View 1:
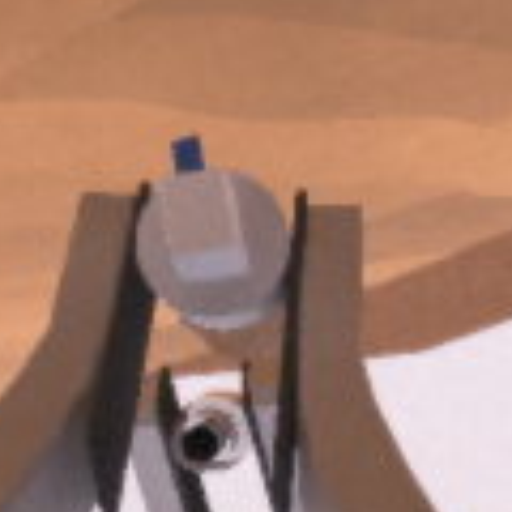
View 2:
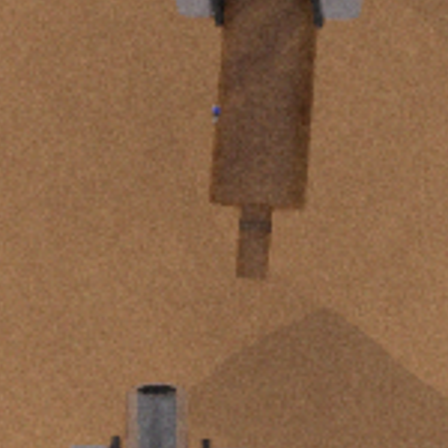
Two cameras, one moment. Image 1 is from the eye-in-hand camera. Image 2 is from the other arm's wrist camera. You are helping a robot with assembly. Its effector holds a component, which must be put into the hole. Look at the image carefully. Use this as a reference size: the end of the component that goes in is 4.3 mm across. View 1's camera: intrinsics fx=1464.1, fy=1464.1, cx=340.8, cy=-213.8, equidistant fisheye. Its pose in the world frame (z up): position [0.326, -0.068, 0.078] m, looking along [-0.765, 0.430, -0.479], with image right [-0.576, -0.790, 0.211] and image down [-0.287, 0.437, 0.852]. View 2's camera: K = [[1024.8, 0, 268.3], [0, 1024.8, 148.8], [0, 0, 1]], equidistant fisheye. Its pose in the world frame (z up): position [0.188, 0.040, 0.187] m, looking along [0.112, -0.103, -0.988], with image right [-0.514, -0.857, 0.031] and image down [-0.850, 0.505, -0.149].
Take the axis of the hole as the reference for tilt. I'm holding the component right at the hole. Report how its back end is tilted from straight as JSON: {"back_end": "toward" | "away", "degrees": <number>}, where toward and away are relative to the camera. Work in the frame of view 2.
{"back_end": "away", "degrees": 7.8}

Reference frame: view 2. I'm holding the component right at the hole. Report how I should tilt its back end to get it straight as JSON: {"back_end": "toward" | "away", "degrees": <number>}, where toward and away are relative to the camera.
{"back_end": "toward", "degrees": 7.8}

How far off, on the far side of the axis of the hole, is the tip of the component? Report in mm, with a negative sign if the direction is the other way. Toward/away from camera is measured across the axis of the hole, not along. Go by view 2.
14.8

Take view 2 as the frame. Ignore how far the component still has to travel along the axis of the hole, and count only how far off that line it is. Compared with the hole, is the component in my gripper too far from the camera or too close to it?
It's too far from the camera.

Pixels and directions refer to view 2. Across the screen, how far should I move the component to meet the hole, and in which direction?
11.9 mm to the left

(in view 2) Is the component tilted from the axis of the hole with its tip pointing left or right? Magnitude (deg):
4.1° left

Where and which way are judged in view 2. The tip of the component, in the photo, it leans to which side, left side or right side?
left

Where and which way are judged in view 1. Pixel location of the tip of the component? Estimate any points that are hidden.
[253, 313]

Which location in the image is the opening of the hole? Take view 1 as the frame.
[199, 444]

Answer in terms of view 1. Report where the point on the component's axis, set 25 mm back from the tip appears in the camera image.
[236, 284]

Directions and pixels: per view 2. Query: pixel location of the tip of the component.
[251, 278]

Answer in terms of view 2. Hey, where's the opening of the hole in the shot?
[157, 389]

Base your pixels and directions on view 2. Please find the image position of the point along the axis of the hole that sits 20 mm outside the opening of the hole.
[156, 225]

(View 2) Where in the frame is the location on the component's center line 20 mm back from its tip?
[262, 130]

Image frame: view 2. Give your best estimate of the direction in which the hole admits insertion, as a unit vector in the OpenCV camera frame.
[-0.01, 1.00, 0.02]

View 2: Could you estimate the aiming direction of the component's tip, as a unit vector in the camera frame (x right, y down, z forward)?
[-0.08, 0.99, -0.12]

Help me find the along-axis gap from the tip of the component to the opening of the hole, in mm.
11.6

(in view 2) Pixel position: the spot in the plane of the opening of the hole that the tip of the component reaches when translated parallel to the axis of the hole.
[250, 362]

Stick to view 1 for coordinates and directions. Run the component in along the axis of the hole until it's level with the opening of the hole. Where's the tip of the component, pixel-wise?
[262, 310]

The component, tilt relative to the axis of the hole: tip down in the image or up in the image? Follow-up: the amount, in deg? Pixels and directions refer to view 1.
8.6° down

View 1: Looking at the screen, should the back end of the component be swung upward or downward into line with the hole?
downward

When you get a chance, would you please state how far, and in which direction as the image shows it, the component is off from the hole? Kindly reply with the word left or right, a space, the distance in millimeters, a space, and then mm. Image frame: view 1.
right 7.8 mm
